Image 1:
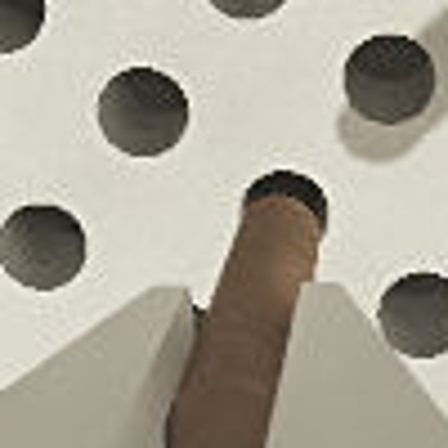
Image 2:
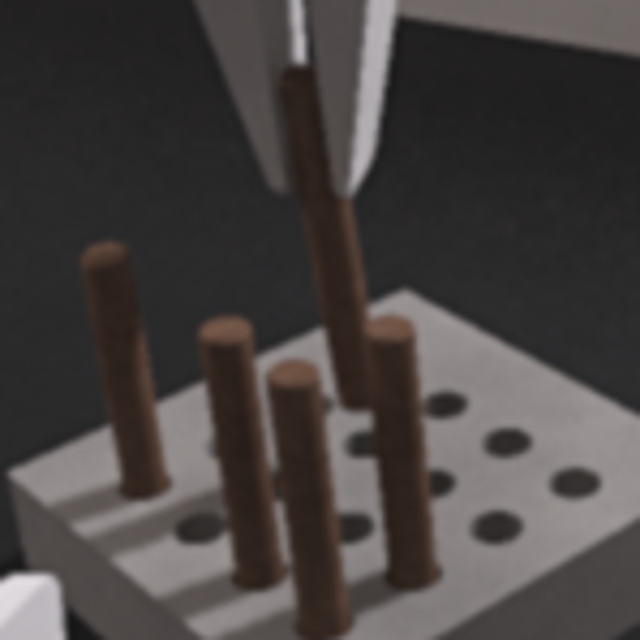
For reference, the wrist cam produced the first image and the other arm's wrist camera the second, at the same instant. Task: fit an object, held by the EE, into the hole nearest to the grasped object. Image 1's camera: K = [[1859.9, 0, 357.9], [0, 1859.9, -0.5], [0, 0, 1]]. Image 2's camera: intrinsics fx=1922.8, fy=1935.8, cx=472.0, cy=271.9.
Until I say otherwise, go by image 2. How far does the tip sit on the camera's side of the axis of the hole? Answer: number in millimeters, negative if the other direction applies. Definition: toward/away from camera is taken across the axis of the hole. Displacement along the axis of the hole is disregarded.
0.8

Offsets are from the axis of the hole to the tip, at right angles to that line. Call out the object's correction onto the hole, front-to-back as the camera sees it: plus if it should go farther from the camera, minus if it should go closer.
+0.8 mm

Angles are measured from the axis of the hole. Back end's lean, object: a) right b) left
b

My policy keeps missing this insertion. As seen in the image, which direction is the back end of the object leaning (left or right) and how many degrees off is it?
Left, 3 degrees

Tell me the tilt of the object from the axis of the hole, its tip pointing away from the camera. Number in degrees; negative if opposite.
6

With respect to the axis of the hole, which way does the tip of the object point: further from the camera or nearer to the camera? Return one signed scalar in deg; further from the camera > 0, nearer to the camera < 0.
6

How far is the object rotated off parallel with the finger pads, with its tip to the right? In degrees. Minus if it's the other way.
1

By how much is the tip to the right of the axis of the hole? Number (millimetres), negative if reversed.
-0.3
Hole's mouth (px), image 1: (284, 214)
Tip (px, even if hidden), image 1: (278, 235)
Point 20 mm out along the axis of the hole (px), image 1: (270, 285)
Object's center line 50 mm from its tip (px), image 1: (240, 389)
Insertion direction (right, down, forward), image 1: [0.02, -0.18, 0.98]
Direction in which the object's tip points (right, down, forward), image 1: [0.01, -0.07, 1.00]
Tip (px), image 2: (360, 400)
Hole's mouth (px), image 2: (367, 444)
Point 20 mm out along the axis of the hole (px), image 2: (355, 339)
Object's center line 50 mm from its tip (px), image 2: (313, 135)
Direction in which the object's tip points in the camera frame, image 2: [0.10, 0.82, 0.57]
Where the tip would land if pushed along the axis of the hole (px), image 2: (365, 446)
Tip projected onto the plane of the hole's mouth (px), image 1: (284, 206)
